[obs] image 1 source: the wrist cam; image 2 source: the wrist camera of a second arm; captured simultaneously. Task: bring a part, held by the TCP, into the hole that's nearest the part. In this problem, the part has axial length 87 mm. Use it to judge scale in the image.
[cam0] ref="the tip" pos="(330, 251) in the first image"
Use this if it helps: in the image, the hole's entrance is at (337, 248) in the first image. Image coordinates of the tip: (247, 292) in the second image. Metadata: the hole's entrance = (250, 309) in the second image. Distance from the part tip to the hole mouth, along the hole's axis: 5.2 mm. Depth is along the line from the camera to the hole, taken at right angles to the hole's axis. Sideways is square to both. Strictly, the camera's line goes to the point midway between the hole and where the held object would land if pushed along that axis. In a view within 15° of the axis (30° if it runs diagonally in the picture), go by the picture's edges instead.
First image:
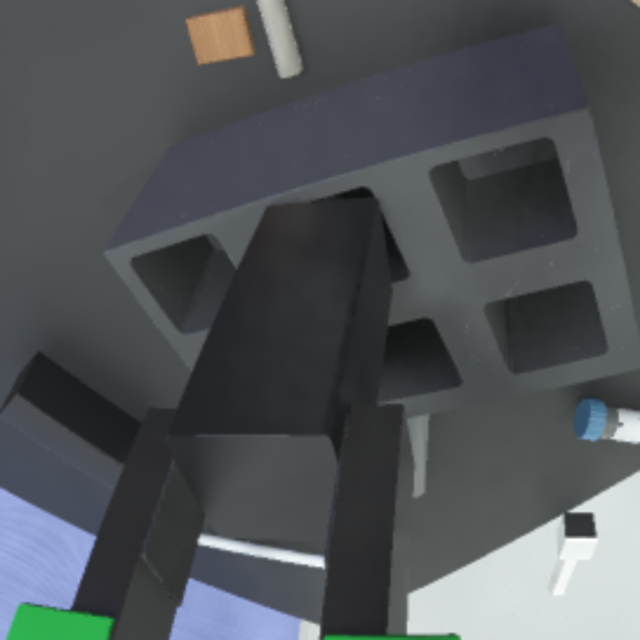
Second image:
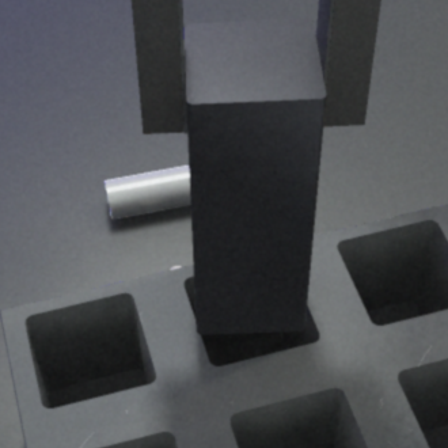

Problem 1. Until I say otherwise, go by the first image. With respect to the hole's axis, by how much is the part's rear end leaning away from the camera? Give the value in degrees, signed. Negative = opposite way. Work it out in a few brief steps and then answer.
If it were straight, the part would be seen about 39° from end-on
It's seen about 34° from end-on
Its rear end leans 39 - 34 = 5° towards the camera, so its tip points away from the camera
Answer: -5
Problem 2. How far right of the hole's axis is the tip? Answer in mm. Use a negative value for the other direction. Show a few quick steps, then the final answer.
Tip at (330, 251), hole at (337, 248)
Gap along the axis ≈ 5.2 mm
Pushed straight in, it lands at (333, 240)
Its miss has a component of 5.7 px left
Scale that way ≈ 3.34 px/mm
Offset = 5.7 / 3.34 = 1.7 mm
Answer: -1.7
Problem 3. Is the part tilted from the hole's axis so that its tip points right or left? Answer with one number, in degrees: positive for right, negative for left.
2
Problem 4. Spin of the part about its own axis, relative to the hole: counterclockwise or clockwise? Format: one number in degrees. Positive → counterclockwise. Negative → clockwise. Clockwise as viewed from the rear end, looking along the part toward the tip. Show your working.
Across its tip, its midline runs from (276, 254) to (386, 247)
Matched to the hole, that would run from (280, 265) to (382, 236)
So it's rolled about 14° clockwise
Answer: -14
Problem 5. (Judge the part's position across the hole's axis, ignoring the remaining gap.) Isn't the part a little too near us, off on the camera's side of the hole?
Yes
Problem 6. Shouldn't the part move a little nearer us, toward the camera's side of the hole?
No
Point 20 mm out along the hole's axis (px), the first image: (326, 292)
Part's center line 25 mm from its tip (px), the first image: (315, 303)
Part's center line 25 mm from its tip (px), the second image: (248, 235)
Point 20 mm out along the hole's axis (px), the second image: (251, 270)
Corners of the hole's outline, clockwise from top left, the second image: (181, 279), (286, 253), (322, 340), (211, 368)
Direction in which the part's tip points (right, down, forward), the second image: [0.04, 0.65, 0.76]
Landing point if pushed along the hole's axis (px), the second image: (247, 301)
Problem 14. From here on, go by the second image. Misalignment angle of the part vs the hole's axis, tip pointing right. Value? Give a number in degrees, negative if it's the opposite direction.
0
